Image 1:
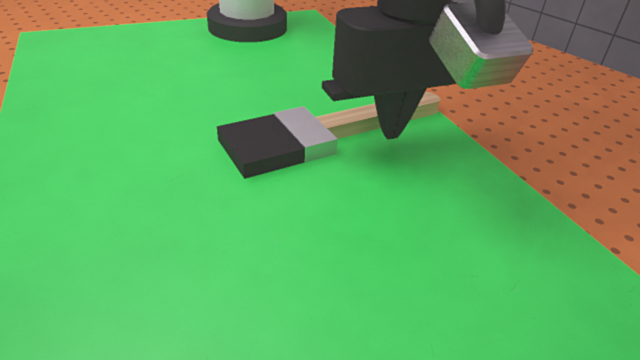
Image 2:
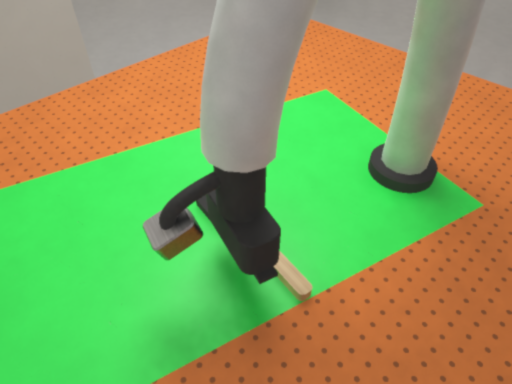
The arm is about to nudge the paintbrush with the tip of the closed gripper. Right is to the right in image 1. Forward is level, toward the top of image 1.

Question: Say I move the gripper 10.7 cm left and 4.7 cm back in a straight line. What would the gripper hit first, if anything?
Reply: The paintbrush
